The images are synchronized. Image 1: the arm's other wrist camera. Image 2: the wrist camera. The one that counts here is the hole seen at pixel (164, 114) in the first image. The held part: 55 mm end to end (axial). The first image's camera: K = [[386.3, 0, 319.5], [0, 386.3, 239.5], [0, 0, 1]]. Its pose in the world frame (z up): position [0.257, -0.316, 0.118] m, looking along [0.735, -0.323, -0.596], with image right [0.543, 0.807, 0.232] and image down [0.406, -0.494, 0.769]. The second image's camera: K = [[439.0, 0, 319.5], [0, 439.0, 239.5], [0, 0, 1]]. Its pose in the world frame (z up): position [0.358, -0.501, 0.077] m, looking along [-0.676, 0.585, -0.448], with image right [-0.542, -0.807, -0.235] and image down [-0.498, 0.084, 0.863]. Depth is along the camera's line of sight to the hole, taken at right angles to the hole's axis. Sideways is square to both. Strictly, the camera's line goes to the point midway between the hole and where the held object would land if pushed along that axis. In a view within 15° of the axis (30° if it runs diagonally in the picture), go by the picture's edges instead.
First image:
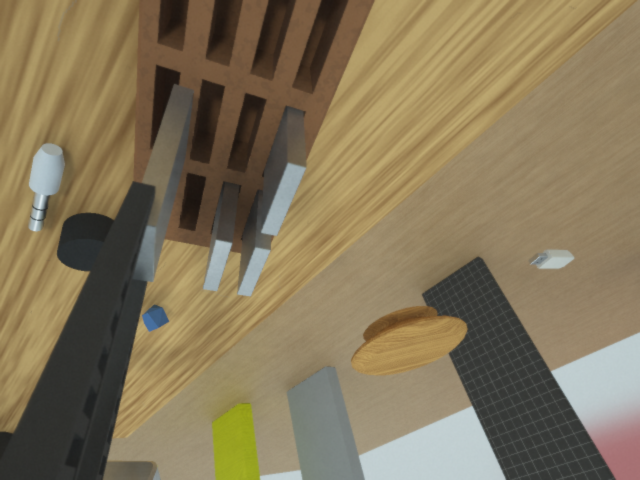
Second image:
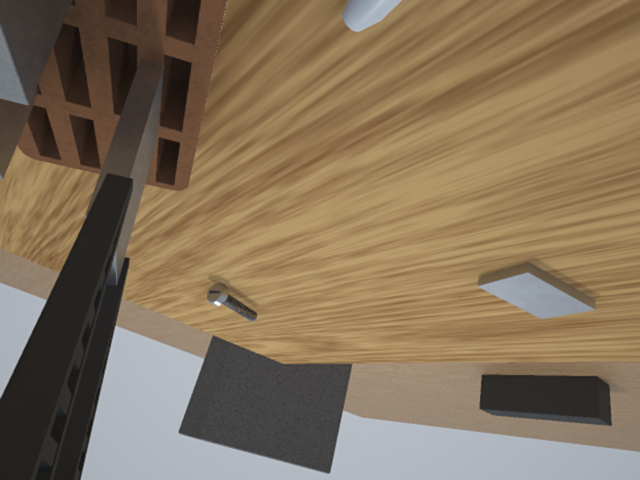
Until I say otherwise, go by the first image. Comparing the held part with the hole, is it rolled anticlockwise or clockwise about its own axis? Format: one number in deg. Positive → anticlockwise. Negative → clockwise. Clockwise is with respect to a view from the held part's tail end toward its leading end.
0
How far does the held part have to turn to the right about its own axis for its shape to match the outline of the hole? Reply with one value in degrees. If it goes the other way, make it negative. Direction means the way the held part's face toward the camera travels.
0
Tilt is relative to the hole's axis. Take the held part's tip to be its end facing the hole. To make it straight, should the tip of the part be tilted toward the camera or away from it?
The tip should be tilted 10° away from the camera.
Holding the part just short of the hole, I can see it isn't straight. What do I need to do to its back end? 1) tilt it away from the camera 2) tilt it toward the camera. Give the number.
2
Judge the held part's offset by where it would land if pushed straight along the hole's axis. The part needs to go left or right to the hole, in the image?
Left
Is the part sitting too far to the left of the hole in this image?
No
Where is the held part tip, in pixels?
(180, 124)
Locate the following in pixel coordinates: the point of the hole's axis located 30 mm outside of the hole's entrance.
(144, 164)
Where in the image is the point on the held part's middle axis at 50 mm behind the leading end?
(146, 242)
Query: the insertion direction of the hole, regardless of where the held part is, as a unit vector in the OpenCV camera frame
[-0.06, -0.75, 0.66]
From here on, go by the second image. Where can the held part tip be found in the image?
(149, 105)
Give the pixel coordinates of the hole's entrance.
(173, 97)
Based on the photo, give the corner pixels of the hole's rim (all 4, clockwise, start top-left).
(163, 54), (191, 63), (181, 131), (159, 125)
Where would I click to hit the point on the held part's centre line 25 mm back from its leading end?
(130, 165)
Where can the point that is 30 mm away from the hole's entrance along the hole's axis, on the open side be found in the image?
(153, 178)
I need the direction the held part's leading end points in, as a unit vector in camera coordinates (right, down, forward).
[0.00, -0.84, 0.54]
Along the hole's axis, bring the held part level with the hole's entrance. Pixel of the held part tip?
(152, 93)
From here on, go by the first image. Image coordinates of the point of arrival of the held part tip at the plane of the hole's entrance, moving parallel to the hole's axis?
(182, 117)
